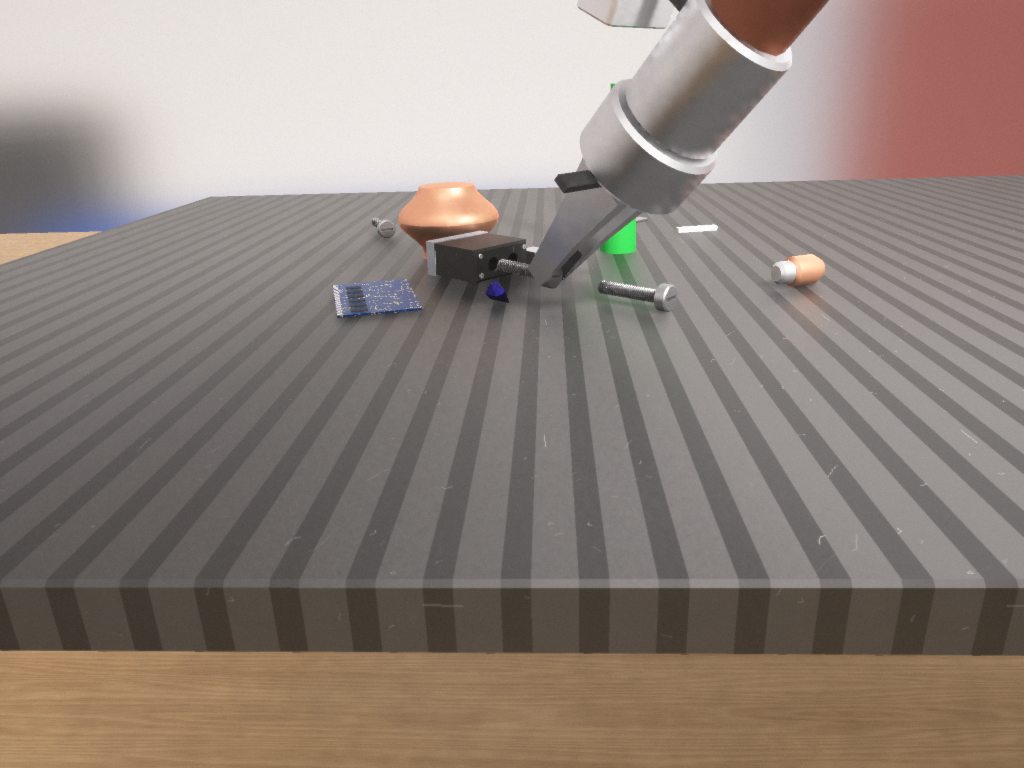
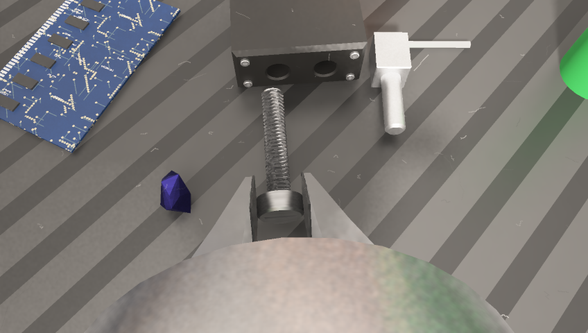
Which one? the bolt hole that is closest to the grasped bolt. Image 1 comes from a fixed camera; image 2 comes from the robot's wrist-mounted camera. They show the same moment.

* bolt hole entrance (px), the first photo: (493, 264)
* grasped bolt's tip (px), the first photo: (501, 265)
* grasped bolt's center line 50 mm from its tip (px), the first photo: (546, 274)
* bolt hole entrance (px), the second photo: (278, 72)
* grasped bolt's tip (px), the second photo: (272, 93)
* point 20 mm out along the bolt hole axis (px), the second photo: (280, 107)
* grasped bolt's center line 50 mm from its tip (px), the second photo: (279, 196)
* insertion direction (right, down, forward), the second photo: [-0.08, -0.90, 0.42]
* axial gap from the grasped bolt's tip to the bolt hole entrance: 13 mm
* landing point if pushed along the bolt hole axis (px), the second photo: (270, 70)
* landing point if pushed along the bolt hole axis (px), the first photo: (490, 262)
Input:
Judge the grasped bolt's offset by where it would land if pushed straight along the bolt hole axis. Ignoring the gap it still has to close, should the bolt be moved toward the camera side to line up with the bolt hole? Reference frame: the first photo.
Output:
No
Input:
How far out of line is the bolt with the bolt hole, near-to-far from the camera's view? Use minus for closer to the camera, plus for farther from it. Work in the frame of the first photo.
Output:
-4 mm
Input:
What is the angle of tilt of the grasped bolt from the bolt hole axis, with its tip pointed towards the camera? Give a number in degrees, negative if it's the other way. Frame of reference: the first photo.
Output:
0.0
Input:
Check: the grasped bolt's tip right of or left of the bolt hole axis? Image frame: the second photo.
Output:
left
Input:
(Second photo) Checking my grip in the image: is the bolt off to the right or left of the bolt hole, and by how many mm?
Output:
Left, 3 mm
